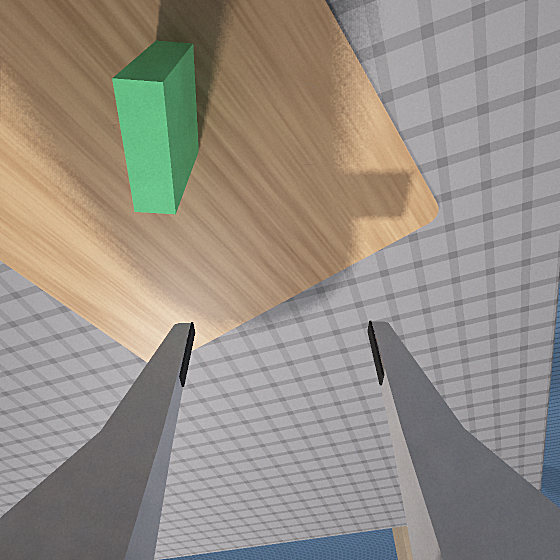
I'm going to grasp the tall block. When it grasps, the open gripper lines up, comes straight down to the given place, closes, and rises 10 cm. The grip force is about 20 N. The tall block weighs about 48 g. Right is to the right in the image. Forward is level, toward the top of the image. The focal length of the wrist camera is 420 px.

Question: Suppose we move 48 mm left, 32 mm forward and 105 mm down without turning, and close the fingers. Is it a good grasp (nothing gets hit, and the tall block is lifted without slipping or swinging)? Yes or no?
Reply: Yes

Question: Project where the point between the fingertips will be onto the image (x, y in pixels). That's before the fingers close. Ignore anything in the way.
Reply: (166, 94)
